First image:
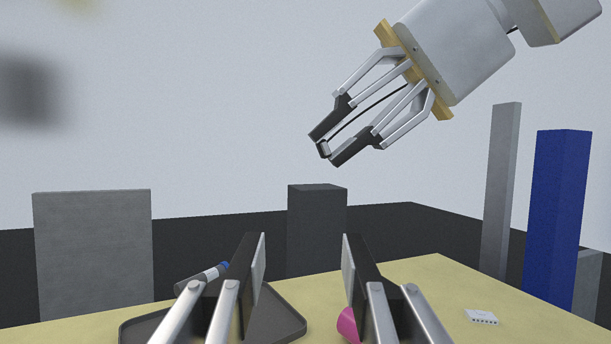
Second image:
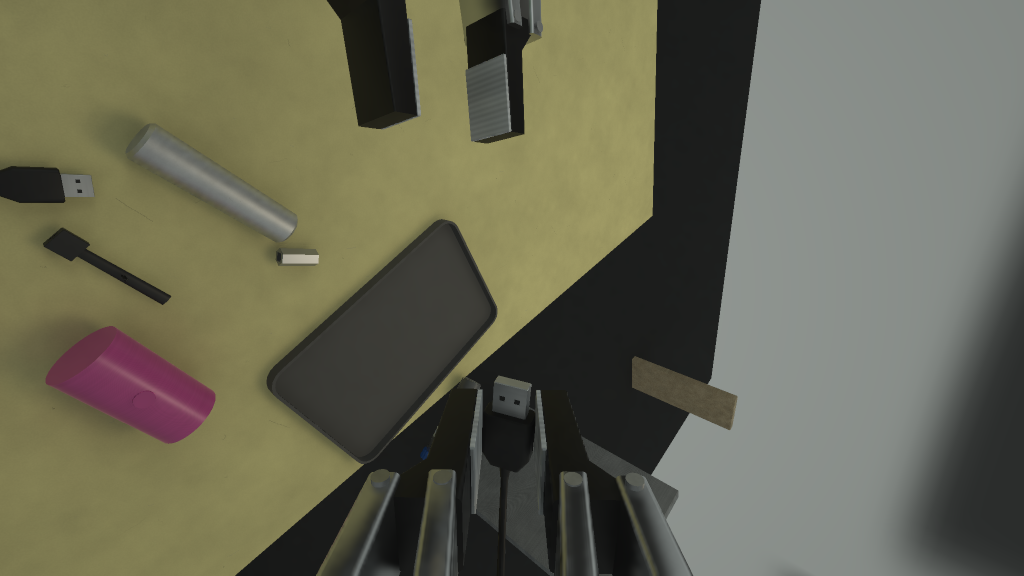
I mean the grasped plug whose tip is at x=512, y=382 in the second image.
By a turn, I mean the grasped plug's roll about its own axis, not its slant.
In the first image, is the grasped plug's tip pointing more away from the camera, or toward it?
Toward
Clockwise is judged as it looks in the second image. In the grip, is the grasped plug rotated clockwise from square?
Yes
